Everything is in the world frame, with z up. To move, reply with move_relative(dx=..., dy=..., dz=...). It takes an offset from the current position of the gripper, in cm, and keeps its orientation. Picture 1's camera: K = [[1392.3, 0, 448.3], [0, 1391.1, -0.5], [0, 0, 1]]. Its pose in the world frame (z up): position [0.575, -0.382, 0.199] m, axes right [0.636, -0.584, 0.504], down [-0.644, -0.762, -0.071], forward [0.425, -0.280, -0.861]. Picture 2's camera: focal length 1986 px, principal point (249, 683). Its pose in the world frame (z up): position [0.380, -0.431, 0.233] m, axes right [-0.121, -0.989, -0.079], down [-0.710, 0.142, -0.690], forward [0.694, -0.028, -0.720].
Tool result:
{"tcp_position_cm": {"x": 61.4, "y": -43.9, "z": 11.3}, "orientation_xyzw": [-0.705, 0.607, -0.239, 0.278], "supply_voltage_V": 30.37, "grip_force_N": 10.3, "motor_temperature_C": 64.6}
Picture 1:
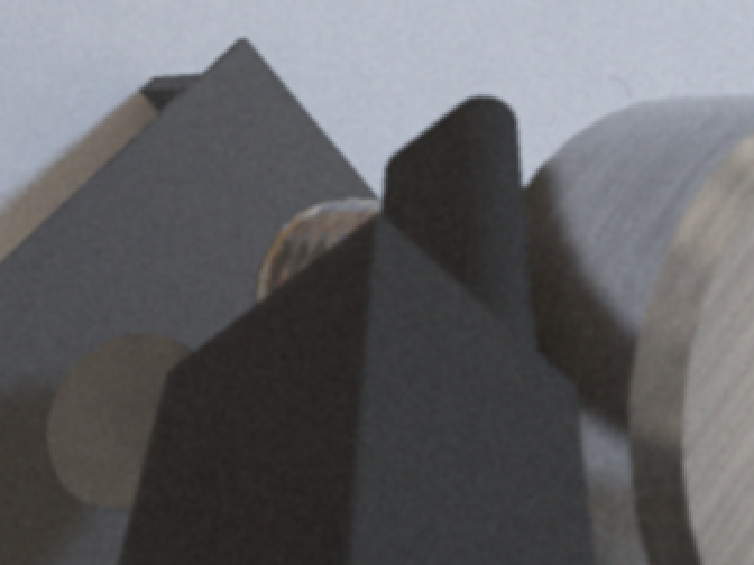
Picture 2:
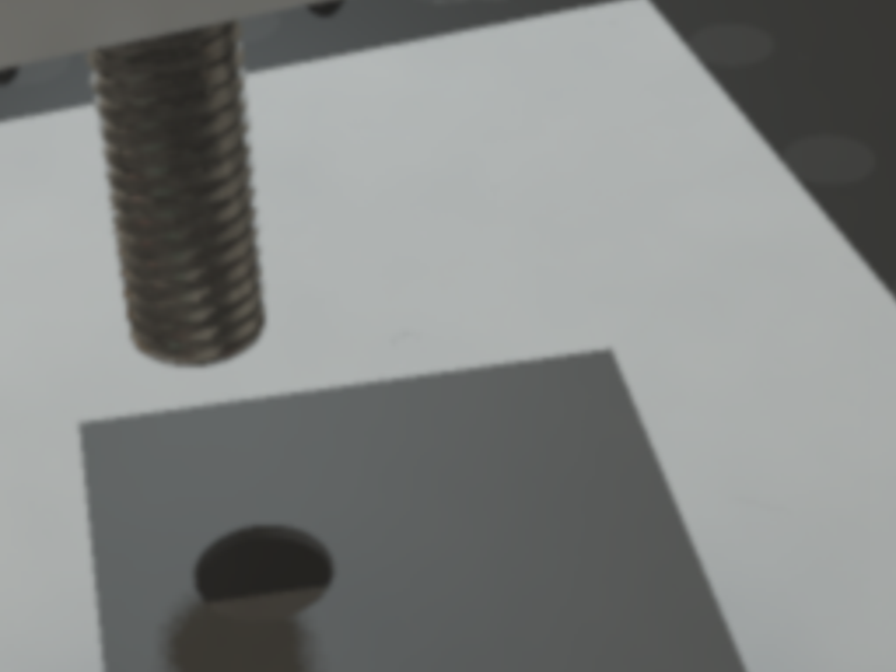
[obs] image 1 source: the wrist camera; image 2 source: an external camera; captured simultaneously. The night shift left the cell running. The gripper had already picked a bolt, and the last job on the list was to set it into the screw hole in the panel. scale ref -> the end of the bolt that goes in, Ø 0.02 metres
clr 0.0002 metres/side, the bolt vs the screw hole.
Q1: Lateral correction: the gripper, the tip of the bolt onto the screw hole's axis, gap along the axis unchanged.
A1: move_relative(dx=-2.0, dy=-0.5, dz=0.0)

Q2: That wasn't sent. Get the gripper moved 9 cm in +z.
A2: move_relative(dx=0.0, dy=0.0, dz=9.0)

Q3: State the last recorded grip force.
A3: 10.3 N
